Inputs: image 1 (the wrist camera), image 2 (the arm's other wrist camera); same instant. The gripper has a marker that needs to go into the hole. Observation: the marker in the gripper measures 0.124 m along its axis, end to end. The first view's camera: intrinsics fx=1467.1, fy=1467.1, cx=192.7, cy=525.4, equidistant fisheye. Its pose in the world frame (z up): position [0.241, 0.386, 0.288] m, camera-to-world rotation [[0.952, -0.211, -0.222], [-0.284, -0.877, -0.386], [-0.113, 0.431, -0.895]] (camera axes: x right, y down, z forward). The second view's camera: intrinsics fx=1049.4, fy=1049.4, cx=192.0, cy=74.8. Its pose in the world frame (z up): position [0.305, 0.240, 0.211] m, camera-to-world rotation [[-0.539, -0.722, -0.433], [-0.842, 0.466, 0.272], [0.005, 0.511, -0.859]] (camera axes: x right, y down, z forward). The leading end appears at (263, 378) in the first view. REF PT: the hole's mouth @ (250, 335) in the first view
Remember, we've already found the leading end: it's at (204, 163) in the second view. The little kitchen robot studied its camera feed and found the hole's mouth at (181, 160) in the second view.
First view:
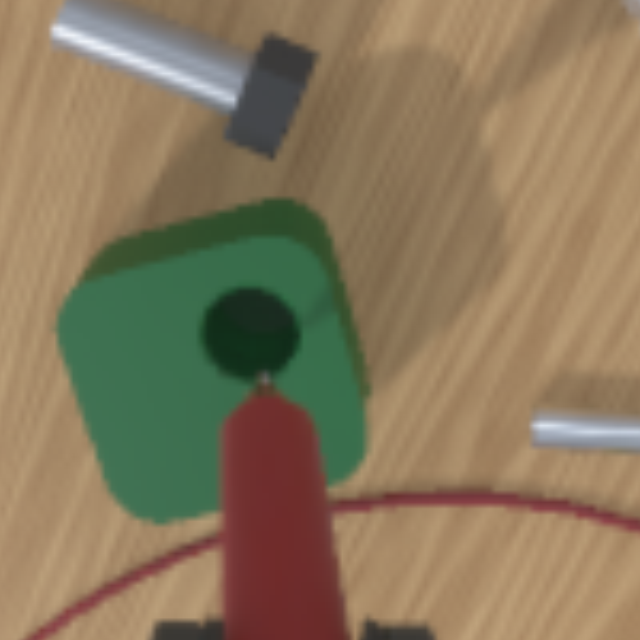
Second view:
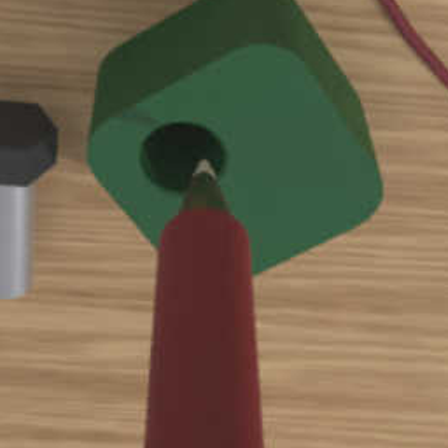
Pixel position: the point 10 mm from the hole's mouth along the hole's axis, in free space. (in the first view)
(246, 353)
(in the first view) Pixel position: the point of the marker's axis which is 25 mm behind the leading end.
(268, 431)
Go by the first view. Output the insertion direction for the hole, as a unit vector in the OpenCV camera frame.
[0.11, -0.43, 0.90]
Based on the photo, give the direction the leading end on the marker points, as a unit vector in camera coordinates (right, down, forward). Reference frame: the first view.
[0.01, -0.45, 0.90]
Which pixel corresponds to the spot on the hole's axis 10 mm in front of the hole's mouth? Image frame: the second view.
(181, 188)
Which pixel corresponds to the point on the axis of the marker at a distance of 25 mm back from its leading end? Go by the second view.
(204, 232)
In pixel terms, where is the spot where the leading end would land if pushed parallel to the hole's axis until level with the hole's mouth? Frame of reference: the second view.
(203, 142)
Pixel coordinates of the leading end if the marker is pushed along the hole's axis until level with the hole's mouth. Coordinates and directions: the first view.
(265, 365)
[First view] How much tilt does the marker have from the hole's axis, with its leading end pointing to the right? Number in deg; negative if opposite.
-6
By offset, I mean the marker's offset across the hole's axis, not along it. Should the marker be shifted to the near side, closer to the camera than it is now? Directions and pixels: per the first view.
Yes
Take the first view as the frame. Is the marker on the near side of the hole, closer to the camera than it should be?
No
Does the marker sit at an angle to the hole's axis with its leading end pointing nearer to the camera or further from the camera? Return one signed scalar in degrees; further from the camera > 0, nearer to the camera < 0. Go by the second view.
+6
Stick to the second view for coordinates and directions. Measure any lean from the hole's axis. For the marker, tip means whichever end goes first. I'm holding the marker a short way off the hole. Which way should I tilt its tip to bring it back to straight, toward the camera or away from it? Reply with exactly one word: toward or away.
toward
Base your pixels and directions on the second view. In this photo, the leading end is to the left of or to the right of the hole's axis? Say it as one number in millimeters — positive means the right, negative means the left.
+5
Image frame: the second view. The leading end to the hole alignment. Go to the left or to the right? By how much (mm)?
5 mm left
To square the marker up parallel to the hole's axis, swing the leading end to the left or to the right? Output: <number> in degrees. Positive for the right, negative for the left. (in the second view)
-1
